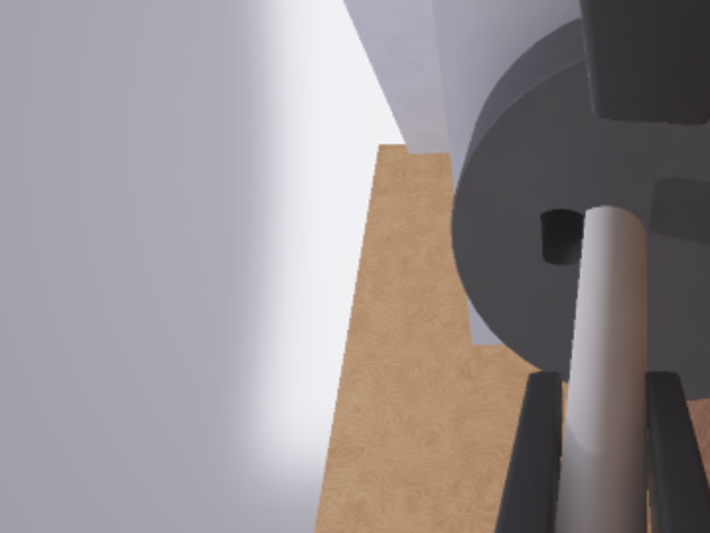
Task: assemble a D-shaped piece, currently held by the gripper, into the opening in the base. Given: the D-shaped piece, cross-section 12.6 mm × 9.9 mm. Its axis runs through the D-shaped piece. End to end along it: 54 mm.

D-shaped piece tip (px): (607, 236)
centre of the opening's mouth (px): (561, 237)
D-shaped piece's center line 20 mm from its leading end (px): (602, 328)
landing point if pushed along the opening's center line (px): (607, 196)
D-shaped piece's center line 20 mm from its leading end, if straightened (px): (609, 320)
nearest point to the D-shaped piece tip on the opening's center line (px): (558, 279)
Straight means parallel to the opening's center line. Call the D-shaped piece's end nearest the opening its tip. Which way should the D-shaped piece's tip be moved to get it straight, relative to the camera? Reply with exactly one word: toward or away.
away
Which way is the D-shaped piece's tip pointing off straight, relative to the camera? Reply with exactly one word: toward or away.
toward
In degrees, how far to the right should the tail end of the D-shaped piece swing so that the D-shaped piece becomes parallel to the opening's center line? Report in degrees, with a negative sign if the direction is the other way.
2
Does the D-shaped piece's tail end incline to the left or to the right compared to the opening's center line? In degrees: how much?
2° left
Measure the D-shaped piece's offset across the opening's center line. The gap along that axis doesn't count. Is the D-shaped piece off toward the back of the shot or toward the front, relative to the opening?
Toward the front
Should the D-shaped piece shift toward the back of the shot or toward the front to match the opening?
Toward the back
